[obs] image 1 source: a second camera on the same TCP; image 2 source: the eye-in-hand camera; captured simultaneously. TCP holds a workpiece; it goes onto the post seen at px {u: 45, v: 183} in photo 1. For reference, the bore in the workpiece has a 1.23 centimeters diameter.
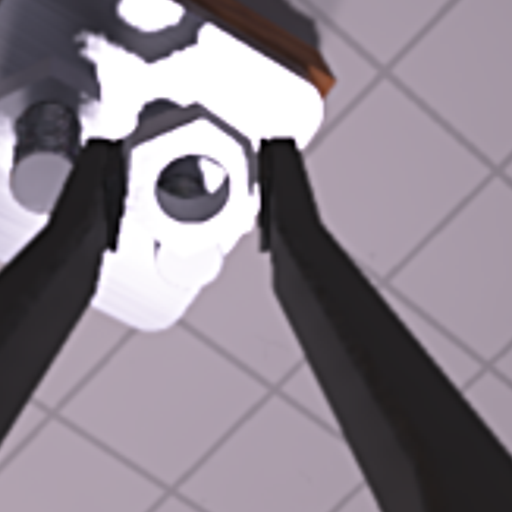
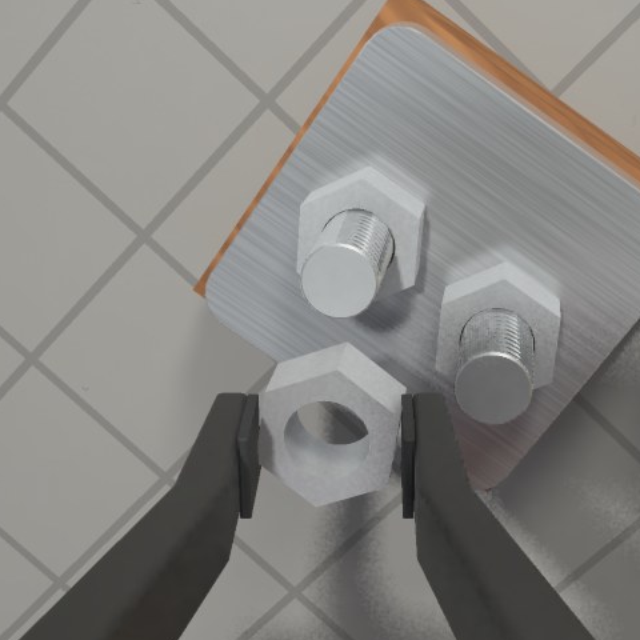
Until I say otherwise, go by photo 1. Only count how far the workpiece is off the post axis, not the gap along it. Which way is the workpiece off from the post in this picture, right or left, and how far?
Right, 22.9 mm
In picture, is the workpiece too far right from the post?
Yes
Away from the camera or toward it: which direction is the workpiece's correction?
Away from the camera.
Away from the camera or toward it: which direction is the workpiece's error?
Toward the camera.
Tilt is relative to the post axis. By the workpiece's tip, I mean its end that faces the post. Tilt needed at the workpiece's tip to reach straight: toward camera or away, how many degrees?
Toward, 3°
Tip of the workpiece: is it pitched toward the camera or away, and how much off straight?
Away, 3°
